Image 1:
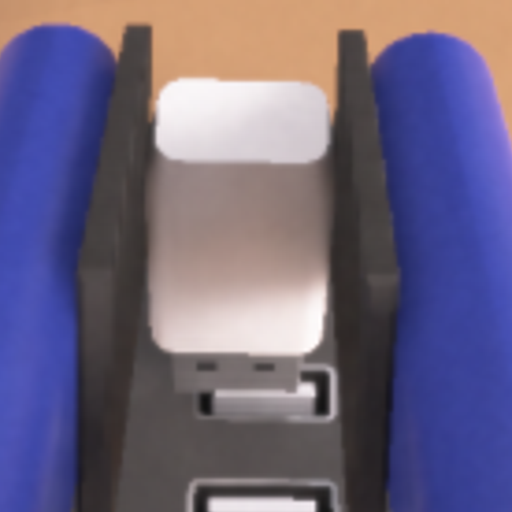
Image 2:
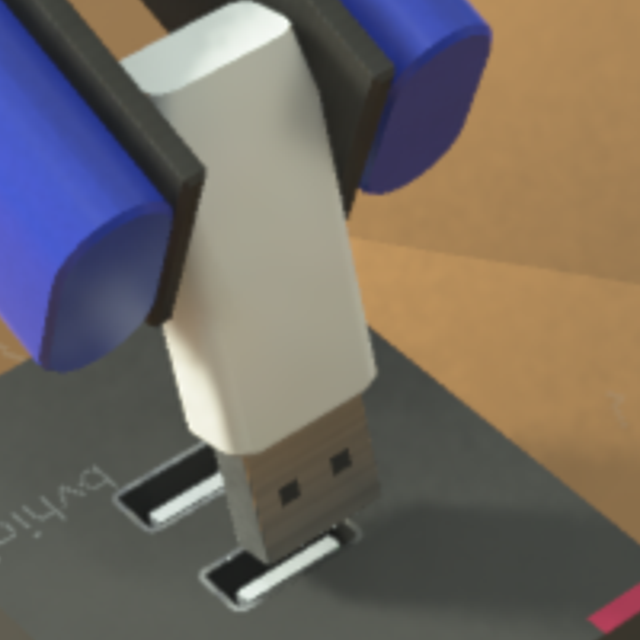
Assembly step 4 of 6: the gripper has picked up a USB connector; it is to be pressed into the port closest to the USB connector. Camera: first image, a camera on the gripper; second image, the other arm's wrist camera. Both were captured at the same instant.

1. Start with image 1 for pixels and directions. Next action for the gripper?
Tilt the USB connector's rear end 11.0 degrees further from the camera, pivoting on its leading end. Move the USB connector 3 mm to the right and 1 mm nearer to the camera. Then push it straight in.
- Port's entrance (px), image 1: (264, 392)
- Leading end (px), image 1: (235, 369)
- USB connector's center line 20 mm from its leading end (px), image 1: (238, 270)
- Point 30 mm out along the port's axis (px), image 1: (274, 181)
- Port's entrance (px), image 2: (281, 555)
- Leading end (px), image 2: (311, 521)
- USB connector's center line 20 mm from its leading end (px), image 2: (264, 320)
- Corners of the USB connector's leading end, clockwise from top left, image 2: (237, 546), (351, 476), (384, 497), (270, 568)
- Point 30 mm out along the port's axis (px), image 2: (253, 281)
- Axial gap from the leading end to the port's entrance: 3 mm
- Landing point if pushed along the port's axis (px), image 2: (313, 543)
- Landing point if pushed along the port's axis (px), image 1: (235, 385)
